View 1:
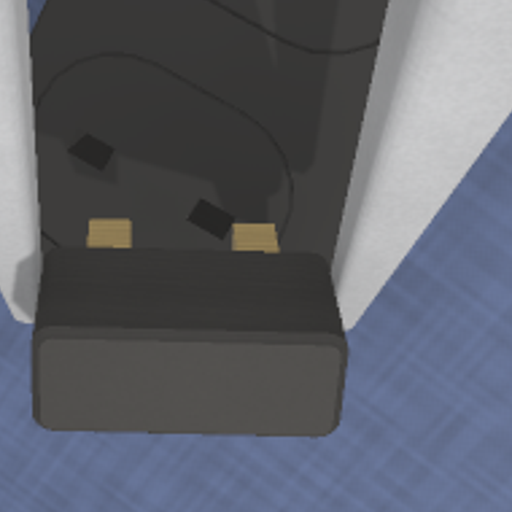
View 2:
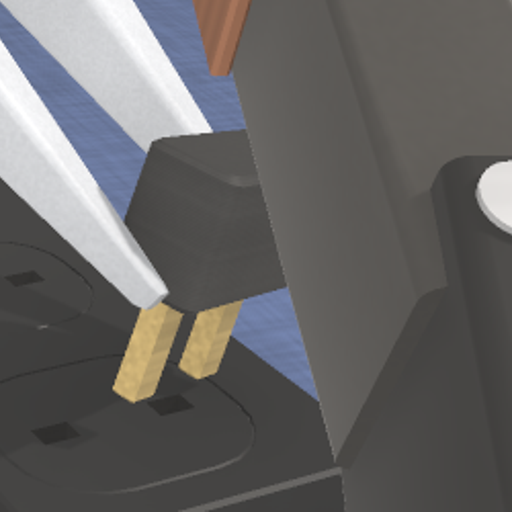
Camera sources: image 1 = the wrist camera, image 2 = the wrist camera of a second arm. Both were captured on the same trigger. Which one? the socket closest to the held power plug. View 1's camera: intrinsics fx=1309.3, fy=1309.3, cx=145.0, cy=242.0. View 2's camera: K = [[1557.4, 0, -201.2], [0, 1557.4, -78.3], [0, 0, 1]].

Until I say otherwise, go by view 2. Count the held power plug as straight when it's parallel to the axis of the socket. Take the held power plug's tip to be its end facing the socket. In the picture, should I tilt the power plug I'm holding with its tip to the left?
No

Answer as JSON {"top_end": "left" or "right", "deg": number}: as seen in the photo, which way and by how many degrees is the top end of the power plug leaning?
{"top_end": "right", "deg": 14.9}

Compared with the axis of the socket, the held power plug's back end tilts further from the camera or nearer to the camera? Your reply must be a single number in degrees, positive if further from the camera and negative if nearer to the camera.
7.9

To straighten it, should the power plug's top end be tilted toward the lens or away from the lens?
Toward the lens, 7.9 degrees.

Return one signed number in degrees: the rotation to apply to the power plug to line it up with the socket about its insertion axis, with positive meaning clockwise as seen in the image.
23.9

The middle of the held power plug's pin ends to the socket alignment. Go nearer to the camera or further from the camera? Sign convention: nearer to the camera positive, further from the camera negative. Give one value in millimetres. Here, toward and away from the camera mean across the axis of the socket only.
3

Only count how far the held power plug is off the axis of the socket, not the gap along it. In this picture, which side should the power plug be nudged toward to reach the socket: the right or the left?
It should be nudged toward the left.
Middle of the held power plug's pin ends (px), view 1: [181, 231]
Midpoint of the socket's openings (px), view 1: [150, 184]
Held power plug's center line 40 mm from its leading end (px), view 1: [188, 380]
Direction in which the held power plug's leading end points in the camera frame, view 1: [0.00, -0.48, 0.88]
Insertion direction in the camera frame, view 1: [0.24, -0.32, 0.92]
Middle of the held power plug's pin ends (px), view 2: [165, 383]
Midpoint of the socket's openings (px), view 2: [114, 418]
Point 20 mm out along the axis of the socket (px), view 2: [121, 308]
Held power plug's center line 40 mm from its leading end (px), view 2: [247, 159]
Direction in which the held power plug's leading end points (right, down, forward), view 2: [-0.28, 0.94, 0.18]
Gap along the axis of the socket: 6 mm
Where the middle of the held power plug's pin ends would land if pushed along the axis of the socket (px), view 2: [163, 414]
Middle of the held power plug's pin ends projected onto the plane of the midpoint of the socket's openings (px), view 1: [189, 220]
